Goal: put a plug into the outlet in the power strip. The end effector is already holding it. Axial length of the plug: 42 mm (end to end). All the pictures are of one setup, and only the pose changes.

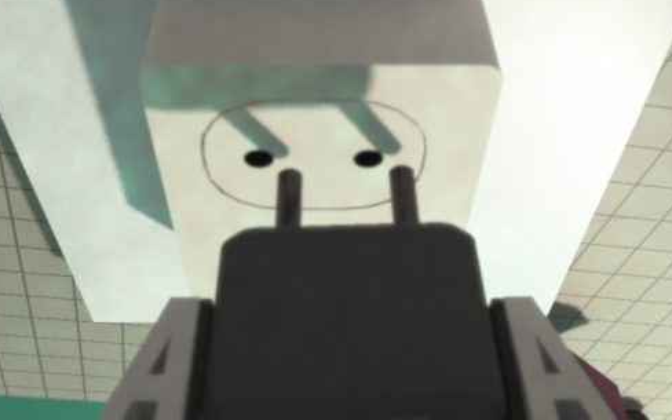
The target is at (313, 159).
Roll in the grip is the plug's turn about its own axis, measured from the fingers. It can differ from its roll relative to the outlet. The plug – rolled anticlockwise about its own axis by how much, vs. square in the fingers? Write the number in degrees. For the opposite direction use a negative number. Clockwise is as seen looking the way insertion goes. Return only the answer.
3
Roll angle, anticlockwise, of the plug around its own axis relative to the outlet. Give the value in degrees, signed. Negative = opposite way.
3
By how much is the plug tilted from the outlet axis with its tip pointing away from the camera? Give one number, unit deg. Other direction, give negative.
0
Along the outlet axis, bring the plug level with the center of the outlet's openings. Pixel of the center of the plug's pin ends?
(345, 161)
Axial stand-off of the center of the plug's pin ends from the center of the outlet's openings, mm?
2.3 mm

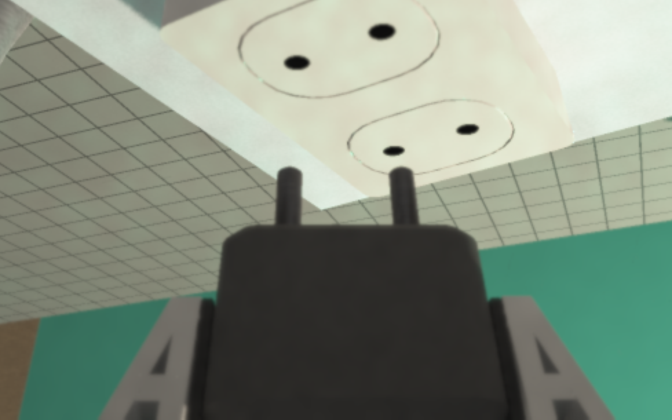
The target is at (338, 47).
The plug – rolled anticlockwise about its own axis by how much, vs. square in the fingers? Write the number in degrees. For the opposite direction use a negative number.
0
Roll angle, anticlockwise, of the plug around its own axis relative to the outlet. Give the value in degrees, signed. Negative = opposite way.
-31
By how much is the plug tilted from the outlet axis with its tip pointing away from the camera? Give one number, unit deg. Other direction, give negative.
10
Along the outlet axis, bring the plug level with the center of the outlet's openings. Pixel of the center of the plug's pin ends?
(339, 49)
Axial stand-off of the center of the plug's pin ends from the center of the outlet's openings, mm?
26.0 mm

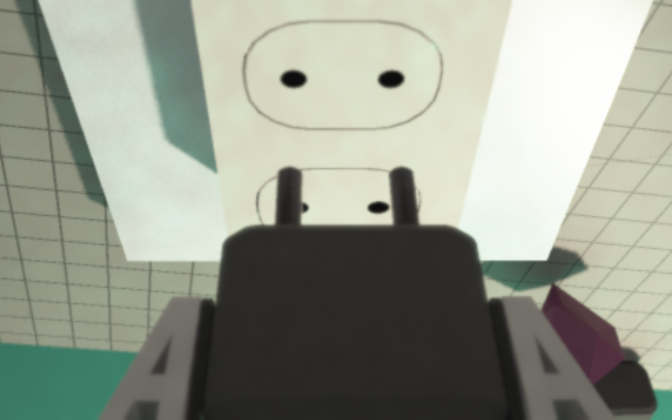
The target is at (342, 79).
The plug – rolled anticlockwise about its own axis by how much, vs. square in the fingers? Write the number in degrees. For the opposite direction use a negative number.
0
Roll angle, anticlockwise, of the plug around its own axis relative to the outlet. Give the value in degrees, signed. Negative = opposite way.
0
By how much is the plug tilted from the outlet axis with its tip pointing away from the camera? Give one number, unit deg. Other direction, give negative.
0
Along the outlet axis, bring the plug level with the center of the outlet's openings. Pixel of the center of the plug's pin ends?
(342, 79)
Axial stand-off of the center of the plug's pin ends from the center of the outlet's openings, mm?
21.7 mm

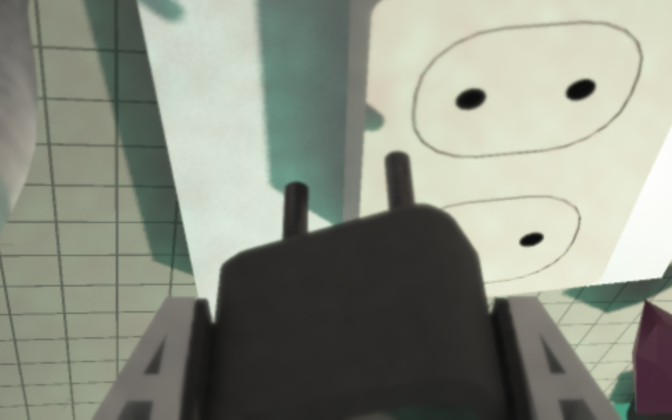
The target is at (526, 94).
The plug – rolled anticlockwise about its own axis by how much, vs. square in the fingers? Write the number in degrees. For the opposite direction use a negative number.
27
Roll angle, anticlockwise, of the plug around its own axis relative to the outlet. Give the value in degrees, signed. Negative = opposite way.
27
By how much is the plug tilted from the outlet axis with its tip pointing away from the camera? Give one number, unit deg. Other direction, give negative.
0
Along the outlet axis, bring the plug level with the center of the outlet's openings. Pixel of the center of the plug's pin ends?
(343, 160)
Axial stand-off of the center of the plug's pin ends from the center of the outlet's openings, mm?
2.6 mm

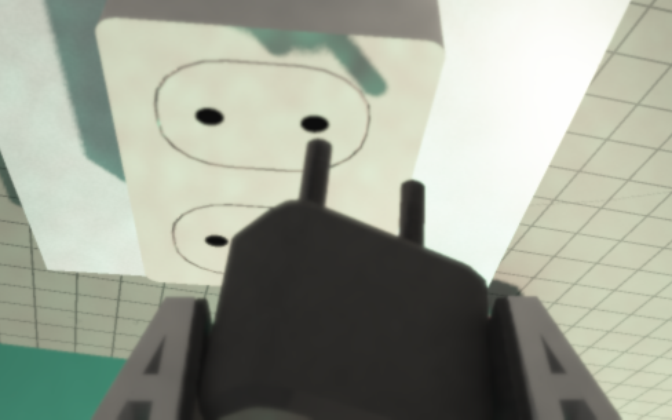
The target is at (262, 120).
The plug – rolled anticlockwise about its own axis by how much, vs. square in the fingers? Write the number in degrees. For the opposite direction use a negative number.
-31
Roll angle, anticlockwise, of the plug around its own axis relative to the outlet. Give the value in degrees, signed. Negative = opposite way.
-28
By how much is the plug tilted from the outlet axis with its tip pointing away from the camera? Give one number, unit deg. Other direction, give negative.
-4
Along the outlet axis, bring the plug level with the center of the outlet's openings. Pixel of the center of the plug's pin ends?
(366, 118)
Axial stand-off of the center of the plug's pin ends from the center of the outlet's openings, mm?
9.7 mm

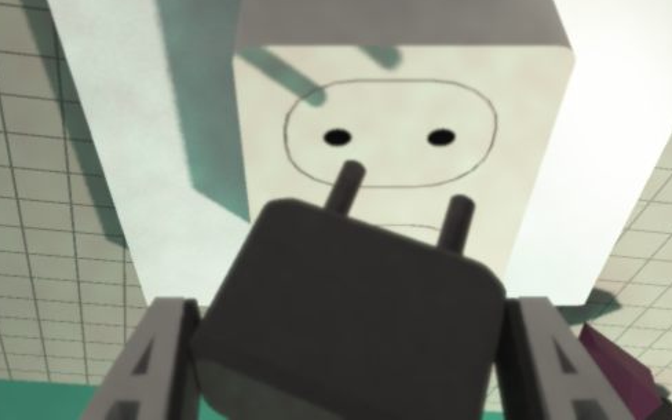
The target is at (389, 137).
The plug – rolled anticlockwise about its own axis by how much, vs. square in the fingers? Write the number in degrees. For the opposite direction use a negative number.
0
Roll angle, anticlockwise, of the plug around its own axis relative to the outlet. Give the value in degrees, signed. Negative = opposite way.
0
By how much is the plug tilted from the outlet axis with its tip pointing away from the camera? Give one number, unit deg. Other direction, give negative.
4
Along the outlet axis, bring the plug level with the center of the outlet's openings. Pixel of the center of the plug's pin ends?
(402, 133)
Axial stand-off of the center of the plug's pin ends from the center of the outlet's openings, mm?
10.8 mm

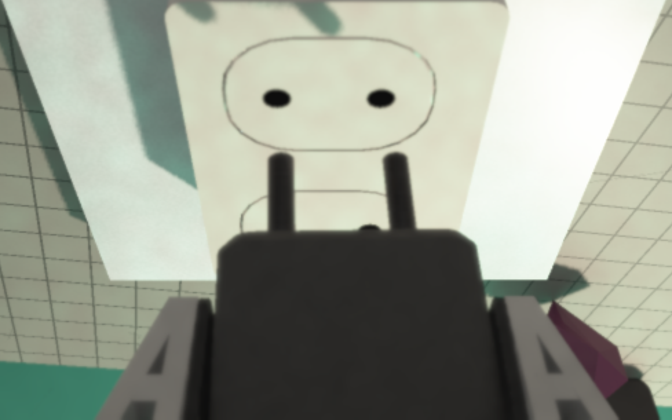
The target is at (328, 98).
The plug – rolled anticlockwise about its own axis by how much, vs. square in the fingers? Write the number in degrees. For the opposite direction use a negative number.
-5
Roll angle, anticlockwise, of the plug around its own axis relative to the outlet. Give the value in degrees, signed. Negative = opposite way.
-5
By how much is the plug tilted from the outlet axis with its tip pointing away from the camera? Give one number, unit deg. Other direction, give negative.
-12
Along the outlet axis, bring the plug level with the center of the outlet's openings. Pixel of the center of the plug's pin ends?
(336, 92)
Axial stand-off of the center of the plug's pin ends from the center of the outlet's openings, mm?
14.0 mm

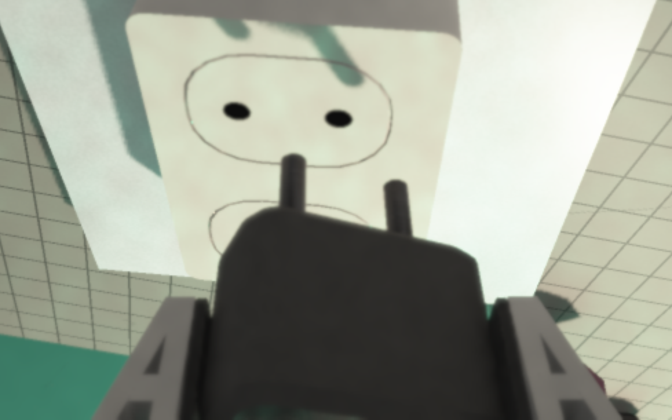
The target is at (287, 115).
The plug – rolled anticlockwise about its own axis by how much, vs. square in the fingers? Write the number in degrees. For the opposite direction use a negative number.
-22
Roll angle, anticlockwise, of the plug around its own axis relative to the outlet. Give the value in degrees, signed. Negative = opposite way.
-22
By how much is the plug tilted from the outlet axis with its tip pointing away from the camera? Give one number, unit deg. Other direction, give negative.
1
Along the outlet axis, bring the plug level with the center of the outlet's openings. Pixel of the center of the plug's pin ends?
(349, 118)
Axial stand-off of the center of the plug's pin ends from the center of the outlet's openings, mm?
11.9 mm
